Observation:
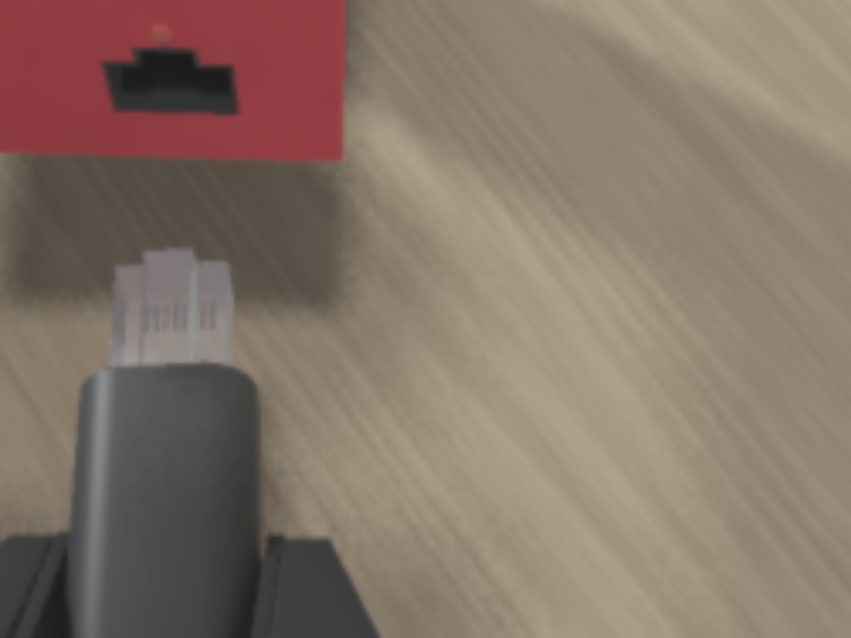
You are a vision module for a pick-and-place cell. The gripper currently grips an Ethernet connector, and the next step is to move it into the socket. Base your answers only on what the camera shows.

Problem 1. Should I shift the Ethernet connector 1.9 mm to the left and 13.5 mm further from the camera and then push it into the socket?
Not yet. That move goes the wrong way. Swing the Ethernet connector's rear end 2° to the left and 9° further from the camera, pivoting on its leading end. Move the Ethernet connector 1.9 mm to the left and 13.5 mm nearer to the camera. Then push it straight in.

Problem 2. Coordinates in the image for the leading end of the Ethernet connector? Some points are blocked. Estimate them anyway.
(176, 281)

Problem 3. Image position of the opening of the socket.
(172, 88)

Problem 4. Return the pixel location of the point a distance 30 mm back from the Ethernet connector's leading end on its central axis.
(169, 534)

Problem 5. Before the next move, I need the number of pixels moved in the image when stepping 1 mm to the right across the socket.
10.2

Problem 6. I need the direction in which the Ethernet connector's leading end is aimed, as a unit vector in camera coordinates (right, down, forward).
[-0.07, -0.86, 0.50]

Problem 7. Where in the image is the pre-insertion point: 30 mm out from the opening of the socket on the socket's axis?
(150, 358)

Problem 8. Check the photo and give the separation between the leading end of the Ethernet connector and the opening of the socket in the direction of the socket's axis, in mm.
14.4 mm

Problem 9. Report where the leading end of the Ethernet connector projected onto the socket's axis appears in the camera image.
(162, 212)

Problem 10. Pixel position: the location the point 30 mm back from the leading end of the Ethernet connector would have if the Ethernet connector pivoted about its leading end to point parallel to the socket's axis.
(155, 552)
